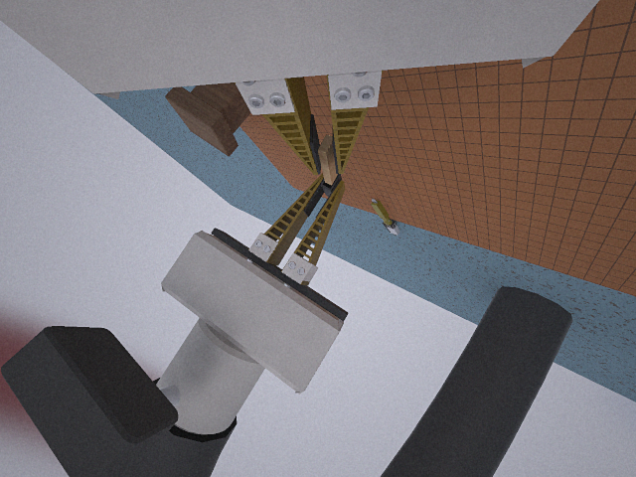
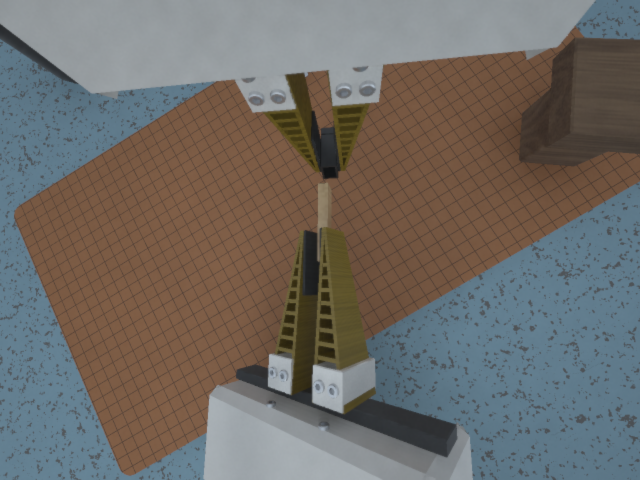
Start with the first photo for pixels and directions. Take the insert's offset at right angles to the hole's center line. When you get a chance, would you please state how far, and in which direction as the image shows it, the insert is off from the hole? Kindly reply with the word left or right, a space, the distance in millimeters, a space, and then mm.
right 1.4 mm

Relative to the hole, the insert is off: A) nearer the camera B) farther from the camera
A

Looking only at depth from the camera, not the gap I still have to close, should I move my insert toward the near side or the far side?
Toward the far side.

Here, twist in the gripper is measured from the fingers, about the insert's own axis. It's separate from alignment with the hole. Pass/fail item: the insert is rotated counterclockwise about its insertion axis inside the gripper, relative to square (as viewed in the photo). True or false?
False

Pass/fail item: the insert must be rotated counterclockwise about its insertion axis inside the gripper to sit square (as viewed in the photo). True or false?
True

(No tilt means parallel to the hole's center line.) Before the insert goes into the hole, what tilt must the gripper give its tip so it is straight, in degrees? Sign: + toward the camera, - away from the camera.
-3°

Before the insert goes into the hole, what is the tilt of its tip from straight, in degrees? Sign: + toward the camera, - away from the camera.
+3°

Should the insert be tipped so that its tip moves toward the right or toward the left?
Its tip should move toward the right.

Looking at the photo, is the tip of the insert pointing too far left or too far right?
It's pointing too far left.

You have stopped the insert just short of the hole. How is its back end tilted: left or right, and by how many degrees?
Right, 4°
